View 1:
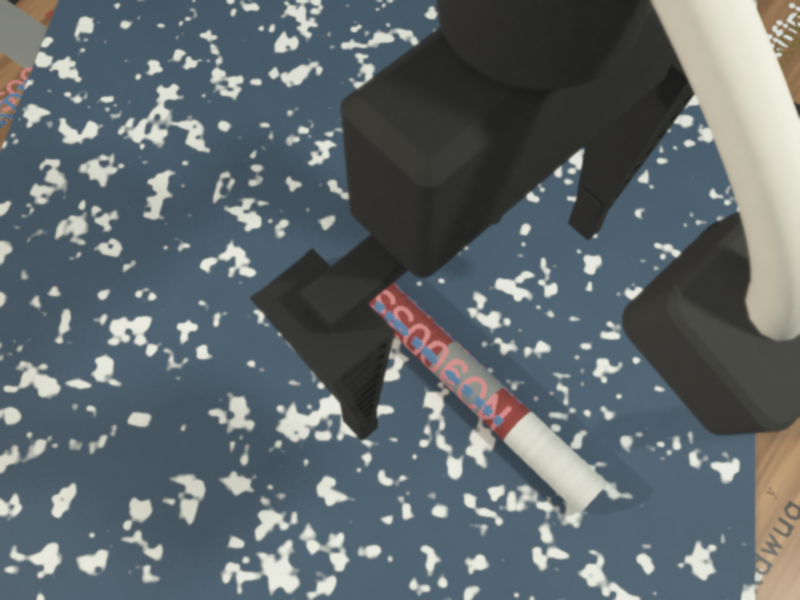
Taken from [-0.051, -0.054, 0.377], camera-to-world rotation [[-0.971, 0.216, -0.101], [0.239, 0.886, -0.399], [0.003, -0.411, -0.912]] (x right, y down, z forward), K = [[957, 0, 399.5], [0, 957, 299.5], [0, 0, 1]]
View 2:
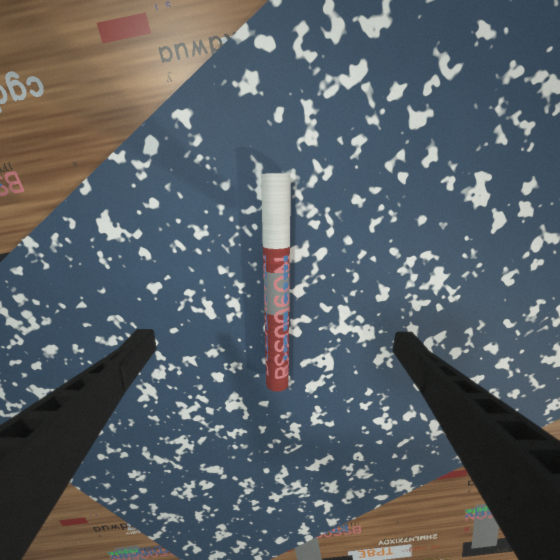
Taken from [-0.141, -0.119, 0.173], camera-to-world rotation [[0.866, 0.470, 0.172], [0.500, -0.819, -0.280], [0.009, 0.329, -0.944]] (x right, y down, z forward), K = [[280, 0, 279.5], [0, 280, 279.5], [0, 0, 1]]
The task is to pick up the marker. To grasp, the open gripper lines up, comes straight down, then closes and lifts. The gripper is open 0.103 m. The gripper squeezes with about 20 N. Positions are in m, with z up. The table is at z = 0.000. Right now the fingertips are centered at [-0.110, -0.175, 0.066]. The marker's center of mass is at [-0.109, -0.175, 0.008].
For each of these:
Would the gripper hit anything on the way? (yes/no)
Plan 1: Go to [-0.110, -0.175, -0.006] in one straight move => yes
